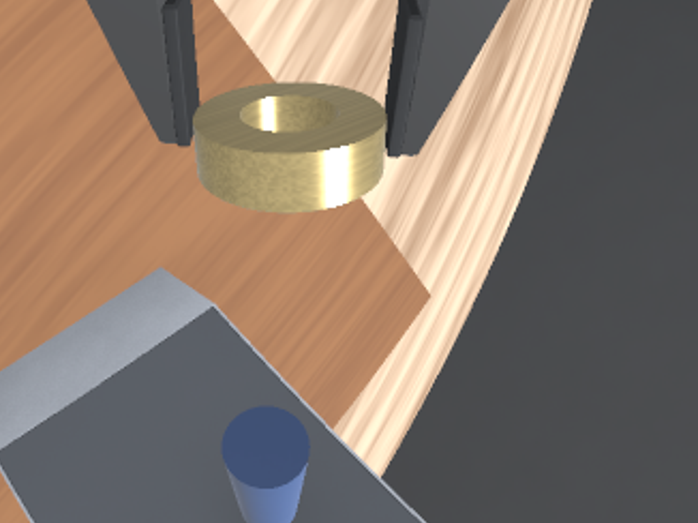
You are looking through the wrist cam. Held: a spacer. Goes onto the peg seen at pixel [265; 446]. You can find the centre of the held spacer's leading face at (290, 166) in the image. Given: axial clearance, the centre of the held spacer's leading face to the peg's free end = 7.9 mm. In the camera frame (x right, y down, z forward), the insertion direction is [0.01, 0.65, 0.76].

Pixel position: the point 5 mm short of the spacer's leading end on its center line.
(289, 138)
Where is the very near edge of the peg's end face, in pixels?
(264, 488)
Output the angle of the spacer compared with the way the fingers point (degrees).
14.5 degrees
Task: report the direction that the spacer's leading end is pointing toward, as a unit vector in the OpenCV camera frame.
[0.04, 0.88, 0.47]
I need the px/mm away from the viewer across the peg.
6.8
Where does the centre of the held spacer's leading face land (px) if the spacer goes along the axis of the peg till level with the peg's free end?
(289, 196)
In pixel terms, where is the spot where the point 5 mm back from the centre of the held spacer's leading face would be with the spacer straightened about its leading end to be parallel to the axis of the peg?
(291, 145)
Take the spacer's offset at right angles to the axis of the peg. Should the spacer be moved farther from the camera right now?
No
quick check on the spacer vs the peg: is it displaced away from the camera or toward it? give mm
away from the camera, 44.3 mm
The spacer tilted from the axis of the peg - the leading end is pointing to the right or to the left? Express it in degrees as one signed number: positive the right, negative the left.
2.1
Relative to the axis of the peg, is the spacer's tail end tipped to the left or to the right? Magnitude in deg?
Left, 2.1 degrees
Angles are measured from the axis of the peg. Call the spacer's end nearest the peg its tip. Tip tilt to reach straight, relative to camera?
21.4° away from the camera.
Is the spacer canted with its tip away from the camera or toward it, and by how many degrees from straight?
Tip toward the camera, 21.4°
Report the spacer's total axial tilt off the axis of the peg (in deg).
21.5 degrees
